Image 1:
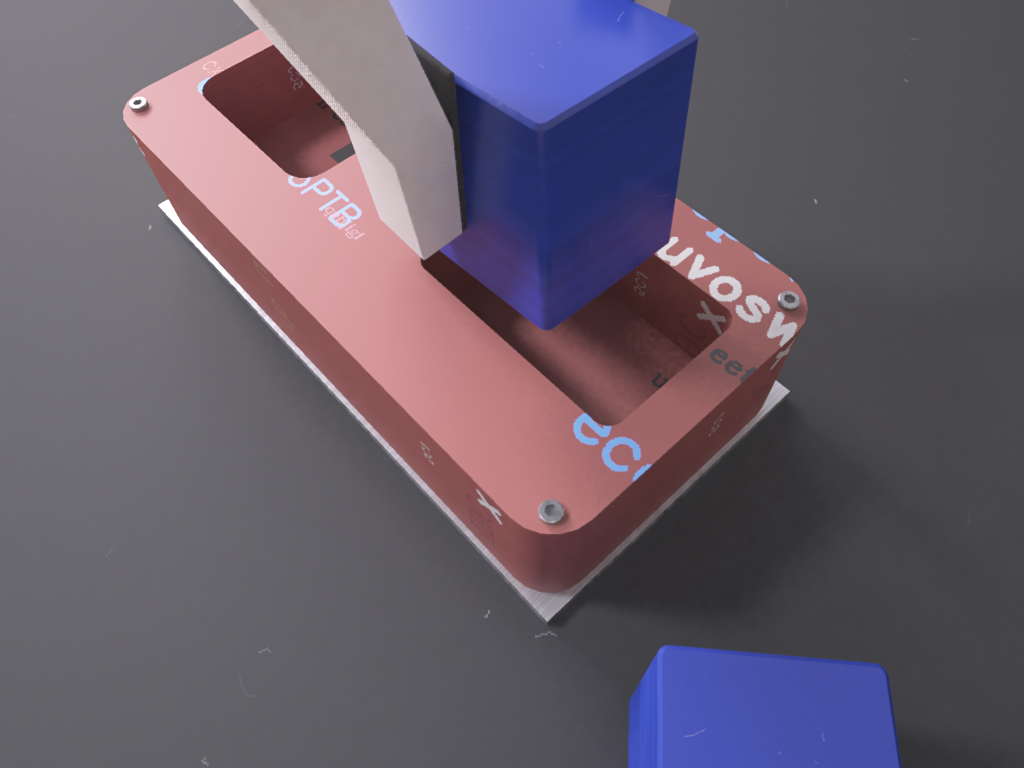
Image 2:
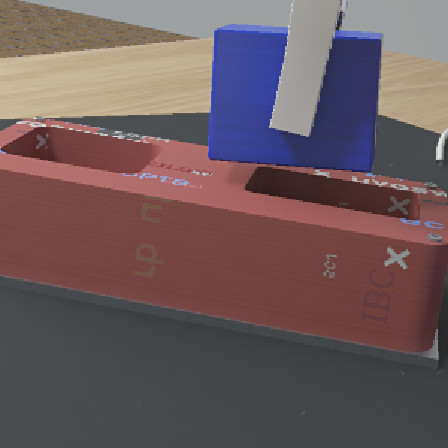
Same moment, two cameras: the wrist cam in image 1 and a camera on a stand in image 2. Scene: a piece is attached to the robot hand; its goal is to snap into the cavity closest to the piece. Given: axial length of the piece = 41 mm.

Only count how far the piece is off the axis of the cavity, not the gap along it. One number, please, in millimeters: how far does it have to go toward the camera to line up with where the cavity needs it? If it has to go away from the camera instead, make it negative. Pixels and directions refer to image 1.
+9.4 mm

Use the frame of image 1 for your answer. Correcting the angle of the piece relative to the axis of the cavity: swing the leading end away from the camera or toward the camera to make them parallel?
away

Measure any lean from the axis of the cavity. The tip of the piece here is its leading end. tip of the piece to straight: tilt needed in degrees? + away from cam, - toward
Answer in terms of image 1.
+6°

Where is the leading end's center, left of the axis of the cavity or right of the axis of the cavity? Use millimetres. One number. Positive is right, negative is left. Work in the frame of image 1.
-11.2

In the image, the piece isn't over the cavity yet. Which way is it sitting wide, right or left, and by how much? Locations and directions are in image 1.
Left, 11.2 mm
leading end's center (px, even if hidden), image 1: [516, 219]
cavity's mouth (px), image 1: [571, 287]
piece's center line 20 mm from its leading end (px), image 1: [510, 131]
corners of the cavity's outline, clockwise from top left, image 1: [413, 259], [542, 171], [740, 318], [608, 433]
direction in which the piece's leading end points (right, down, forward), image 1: [0.05, 0.60, 0.80]
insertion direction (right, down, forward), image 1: [0.02, 0.52, 0.86]
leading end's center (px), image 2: [293, 157]
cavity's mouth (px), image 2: [334, 191]
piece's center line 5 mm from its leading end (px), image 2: [294, 142]
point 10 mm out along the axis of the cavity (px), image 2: [338, 162]
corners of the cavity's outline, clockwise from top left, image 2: [258, 165], [418, 192], [419, 221], [242, 190]
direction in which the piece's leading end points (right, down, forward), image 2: [-0.05, 0.99, 0.13]
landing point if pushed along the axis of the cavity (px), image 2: [289, 185]
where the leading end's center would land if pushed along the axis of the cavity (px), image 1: [517, 251]

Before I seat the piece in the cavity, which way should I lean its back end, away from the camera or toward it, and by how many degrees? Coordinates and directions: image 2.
Toward the camera, by 3 degrees.

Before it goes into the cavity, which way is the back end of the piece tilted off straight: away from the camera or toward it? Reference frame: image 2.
The back end is tilted 3° away from the camera.
